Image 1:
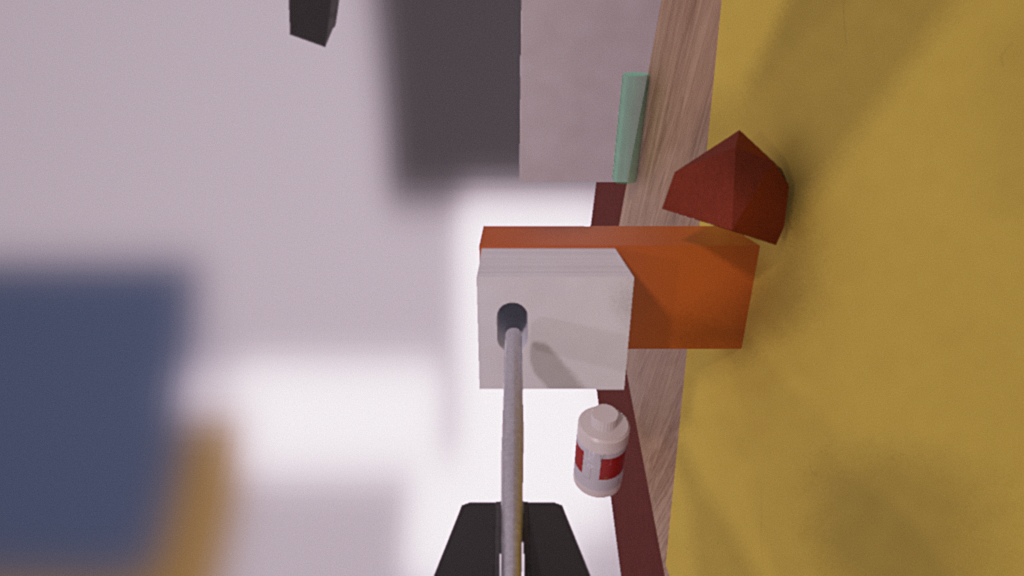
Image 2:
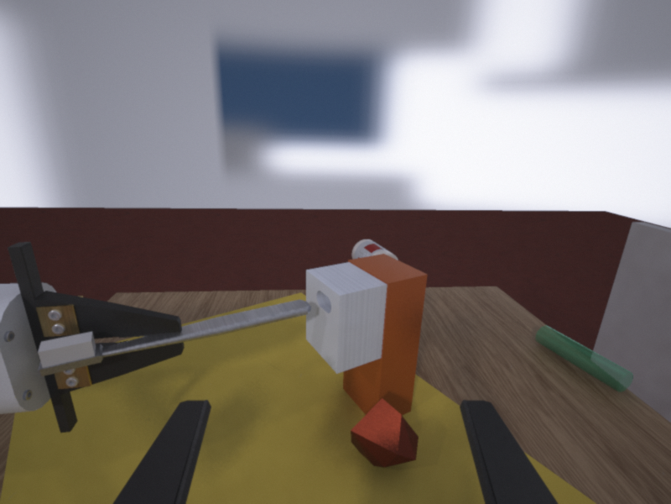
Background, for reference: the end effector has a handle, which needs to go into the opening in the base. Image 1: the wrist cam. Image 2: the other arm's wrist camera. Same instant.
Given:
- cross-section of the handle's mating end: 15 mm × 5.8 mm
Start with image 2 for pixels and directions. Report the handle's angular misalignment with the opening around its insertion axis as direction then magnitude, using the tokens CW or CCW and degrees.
CW 3

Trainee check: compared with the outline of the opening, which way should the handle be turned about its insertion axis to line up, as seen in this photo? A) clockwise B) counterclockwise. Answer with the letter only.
B

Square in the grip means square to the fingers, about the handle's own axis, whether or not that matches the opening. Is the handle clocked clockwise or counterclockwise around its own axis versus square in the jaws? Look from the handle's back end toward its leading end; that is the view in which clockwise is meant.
Clockwise

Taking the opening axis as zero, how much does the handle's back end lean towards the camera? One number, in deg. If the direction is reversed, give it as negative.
-1

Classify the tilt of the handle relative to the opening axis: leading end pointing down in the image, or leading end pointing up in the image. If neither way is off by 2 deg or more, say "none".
none

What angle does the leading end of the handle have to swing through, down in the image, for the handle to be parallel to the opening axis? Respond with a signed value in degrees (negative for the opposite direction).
-1

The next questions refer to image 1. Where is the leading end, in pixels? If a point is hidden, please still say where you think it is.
(512, 341)

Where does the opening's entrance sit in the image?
(512, 327)

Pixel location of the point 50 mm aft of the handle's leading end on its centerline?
(512, 424)

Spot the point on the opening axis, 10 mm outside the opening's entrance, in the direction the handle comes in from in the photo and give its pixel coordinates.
(512, 339)

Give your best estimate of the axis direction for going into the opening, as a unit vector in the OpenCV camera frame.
[0.00, -0.36, 0.93]

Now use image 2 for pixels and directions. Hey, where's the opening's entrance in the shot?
(323, 301)

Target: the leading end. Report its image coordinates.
(308, 305)

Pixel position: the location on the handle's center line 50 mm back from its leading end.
(235, 322)

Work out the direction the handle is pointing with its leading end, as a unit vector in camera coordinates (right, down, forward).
[0.87, -0.13, 0.48]

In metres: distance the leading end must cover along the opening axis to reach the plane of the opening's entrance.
0.0118 m

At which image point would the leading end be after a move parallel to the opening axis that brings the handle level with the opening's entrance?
(323, 302)

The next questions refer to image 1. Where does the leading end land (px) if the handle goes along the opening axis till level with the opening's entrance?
(512, 327)

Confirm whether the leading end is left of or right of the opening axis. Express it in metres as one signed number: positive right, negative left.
+0.0002

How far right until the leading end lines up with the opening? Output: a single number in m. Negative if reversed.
-0.0002
